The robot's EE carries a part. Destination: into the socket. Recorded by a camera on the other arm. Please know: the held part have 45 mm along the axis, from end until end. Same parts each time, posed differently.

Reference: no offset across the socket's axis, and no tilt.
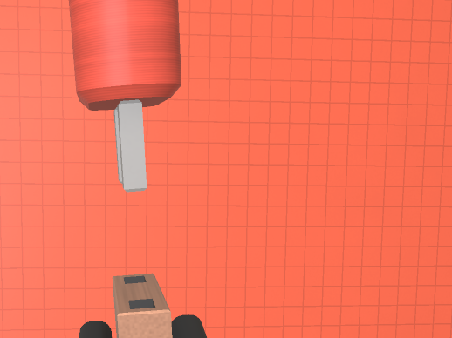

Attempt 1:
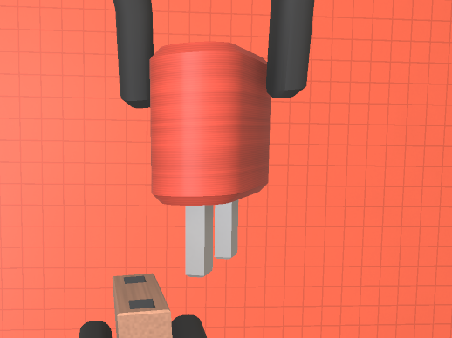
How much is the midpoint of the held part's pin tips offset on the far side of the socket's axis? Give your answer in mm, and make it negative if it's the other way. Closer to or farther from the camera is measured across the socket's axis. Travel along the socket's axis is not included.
16

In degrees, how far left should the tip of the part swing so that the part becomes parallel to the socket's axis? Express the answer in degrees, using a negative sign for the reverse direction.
-2

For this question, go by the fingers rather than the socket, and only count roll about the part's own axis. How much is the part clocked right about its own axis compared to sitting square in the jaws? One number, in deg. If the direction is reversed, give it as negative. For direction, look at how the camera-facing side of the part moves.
-25

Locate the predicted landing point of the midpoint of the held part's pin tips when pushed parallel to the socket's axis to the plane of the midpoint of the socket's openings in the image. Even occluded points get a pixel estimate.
(213, 270)

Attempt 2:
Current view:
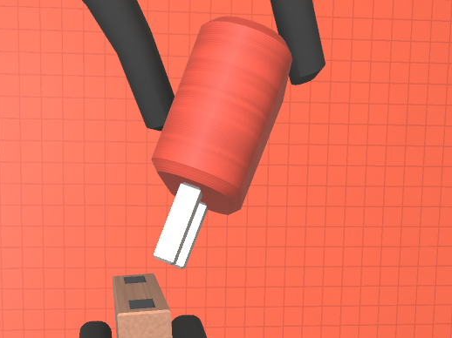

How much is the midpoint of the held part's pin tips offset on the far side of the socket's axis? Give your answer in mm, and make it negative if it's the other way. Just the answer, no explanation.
6

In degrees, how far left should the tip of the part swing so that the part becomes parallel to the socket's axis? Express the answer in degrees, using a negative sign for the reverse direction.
-24

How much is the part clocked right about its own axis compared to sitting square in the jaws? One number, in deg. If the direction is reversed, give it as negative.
9

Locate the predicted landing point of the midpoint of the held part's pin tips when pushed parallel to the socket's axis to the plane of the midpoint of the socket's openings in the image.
(170, 282)

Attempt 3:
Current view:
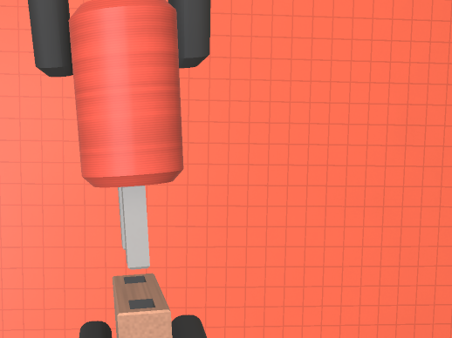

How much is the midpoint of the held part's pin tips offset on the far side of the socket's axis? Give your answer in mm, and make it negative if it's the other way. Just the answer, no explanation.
0

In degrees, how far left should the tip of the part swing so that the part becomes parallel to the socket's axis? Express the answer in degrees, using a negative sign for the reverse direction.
0

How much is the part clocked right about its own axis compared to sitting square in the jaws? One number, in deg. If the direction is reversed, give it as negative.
0

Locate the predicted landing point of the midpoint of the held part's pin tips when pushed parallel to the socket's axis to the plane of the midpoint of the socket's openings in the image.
(136, 290)

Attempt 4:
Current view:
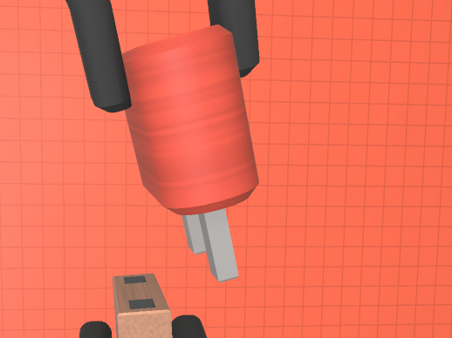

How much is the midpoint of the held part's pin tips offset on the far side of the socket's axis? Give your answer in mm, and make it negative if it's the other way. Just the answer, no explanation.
7

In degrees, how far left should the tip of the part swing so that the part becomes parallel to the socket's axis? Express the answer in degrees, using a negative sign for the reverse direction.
10

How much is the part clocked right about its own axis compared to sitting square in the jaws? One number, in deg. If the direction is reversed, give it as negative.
0

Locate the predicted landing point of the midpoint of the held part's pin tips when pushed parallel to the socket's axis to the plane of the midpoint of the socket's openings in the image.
(212, 279)

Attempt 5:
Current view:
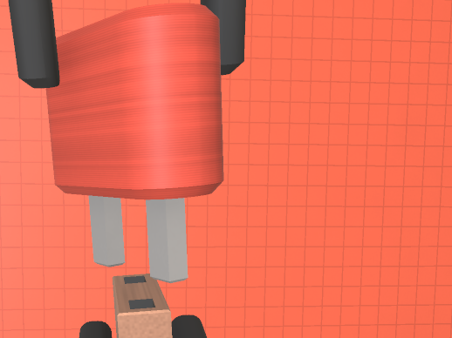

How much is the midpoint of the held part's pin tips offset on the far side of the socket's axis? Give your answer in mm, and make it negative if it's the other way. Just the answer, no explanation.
-5

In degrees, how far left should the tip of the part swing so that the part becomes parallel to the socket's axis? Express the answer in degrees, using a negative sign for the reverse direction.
0

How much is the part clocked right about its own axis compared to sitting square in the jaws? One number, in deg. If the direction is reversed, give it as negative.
29

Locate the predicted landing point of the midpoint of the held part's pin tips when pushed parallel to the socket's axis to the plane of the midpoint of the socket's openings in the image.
(138, 296)

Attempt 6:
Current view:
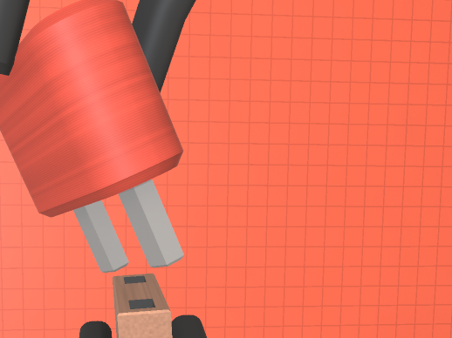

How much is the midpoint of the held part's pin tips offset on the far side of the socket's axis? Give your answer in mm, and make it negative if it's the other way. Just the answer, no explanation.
-4

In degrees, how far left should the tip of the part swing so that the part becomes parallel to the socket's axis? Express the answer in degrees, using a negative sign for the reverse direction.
20

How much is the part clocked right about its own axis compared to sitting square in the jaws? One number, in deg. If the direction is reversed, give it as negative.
-6

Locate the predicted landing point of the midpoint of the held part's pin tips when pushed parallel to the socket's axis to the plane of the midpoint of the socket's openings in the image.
(141, 295)

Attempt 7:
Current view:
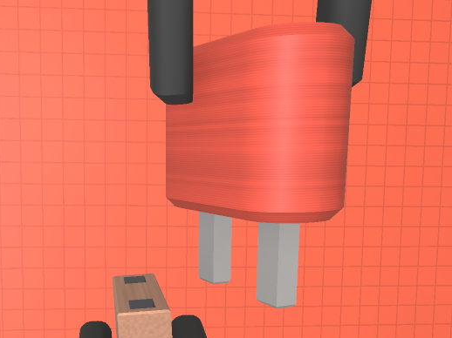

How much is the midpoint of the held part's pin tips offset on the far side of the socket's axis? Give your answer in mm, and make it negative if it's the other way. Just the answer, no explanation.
-7

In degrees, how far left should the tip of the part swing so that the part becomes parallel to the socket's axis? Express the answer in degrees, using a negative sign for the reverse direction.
-3

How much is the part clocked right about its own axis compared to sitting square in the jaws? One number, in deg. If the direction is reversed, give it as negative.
19

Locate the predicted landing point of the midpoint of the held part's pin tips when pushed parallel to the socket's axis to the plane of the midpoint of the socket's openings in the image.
(242, 293)
